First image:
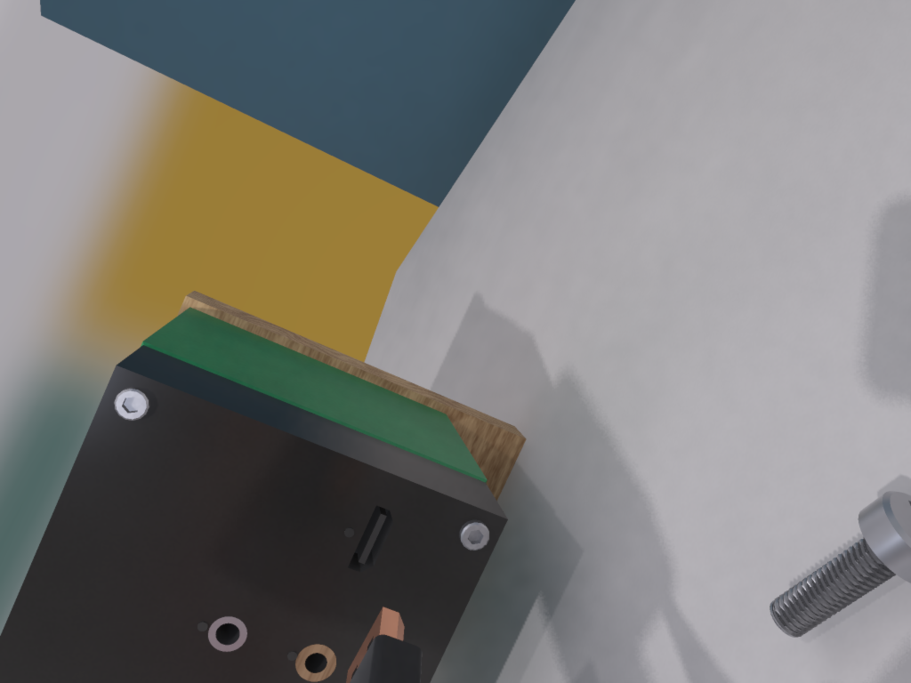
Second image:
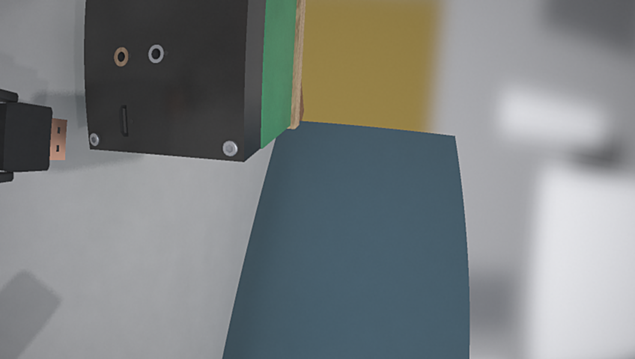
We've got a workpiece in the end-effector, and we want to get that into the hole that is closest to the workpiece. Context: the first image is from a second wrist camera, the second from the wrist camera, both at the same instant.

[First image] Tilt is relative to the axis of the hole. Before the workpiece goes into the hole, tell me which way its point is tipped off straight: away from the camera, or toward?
Toward
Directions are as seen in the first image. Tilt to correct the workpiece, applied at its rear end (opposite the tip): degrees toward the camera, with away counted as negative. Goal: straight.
12°
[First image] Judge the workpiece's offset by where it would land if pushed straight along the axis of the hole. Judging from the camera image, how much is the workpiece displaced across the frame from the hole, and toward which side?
1.6 mm toward the left
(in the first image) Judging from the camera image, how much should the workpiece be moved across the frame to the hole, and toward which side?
1.6 mm toward the right
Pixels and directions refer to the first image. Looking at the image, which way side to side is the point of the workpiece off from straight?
Right
